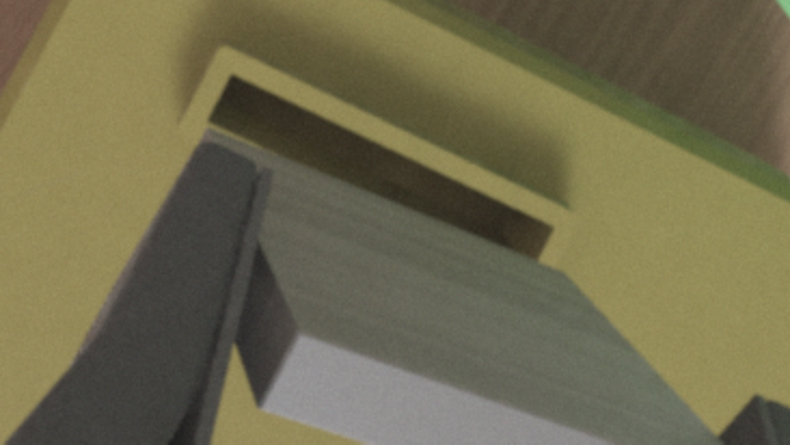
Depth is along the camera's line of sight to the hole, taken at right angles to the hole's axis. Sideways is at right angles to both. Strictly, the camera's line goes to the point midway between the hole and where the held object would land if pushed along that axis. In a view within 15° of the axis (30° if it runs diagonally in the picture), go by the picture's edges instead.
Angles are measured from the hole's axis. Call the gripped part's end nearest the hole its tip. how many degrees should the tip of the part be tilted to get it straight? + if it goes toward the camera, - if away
-11°
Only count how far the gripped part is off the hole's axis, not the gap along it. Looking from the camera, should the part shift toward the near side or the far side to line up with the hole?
Far side
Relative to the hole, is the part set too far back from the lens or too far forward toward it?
Too far forward toward the lens, 2 mm.
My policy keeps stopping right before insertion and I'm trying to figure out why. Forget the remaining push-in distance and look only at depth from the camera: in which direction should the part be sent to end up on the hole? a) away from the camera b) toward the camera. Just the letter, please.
a
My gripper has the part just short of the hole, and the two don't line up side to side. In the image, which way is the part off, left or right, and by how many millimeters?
Left, 3 mm
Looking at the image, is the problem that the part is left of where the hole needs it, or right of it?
It's left of it.
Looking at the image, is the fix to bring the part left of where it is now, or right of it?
The fix is to bring it right.
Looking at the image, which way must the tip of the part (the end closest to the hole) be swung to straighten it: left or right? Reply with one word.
right
